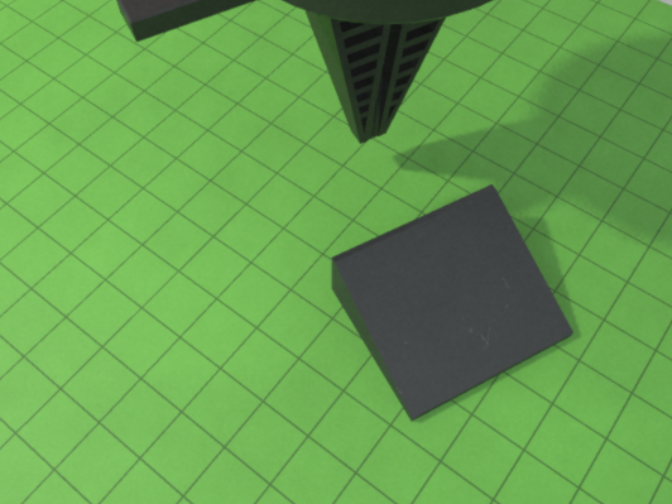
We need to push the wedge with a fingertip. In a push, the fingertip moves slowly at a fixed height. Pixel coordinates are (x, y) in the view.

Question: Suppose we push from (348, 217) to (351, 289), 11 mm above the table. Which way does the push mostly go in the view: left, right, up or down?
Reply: down

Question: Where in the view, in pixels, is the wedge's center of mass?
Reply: (441, 286)

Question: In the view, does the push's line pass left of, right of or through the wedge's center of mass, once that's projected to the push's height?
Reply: Left of it

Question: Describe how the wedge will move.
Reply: It slides, and turns counterclockwise by about 20° (seen from above).
